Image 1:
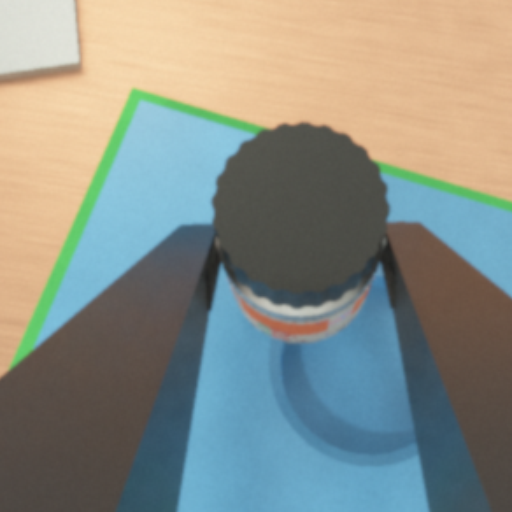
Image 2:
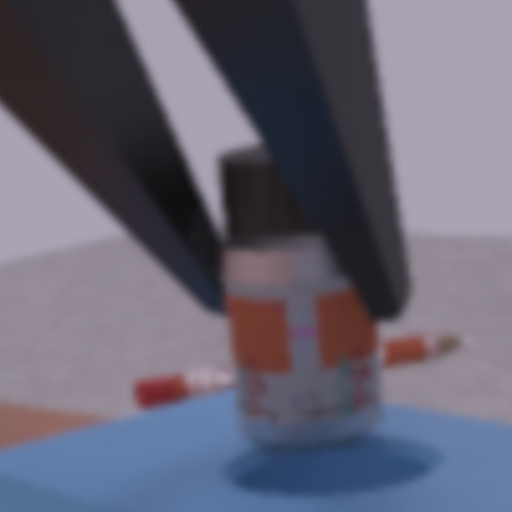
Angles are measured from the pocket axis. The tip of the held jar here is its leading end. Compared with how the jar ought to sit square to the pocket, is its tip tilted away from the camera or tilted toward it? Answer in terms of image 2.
Away from the camera
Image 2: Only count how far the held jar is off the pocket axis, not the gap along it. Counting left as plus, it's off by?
3 mm
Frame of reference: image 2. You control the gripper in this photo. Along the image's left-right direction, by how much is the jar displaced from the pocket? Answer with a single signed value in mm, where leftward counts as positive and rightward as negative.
+3 mm
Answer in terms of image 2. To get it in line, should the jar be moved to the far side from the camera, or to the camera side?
To the camera side, 19 mm.
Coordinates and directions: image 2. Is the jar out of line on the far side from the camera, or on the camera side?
On the far side from the camera, 19 mm.
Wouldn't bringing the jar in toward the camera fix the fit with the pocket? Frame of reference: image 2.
Yes
